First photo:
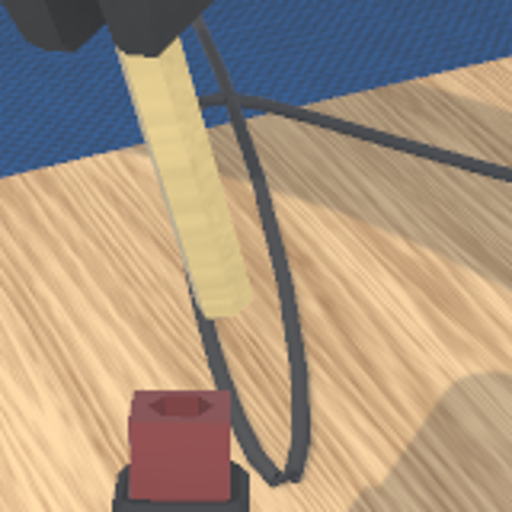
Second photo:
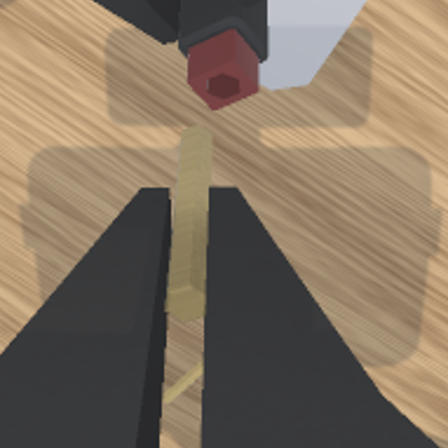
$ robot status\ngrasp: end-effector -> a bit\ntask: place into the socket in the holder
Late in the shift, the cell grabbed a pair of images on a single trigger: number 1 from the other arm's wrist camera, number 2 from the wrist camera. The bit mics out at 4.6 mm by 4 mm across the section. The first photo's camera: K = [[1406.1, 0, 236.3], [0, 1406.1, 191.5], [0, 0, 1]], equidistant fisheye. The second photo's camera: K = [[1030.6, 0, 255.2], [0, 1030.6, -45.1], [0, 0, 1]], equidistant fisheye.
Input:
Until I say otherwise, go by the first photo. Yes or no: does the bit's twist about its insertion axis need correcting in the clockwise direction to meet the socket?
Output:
No

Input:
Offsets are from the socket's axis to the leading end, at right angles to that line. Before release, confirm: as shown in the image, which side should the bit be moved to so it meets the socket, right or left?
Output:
Left

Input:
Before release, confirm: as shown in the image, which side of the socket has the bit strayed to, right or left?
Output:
Right

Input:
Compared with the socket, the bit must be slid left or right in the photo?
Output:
Left

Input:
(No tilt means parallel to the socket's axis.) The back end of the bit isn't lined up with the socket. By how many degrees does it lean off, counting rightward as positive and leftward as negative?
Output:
-13.7°

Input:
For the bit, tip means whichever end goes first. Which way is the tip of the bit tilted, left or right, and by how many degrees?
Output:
Right, 13.7 degrees

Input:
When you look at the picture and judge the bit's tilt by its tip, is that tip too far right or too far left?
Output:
The tip is too far right.

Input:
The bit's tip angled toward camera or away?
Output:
away

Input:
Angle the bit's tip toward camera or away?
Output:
toward

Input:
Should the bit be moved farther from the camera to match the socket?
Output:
Yes
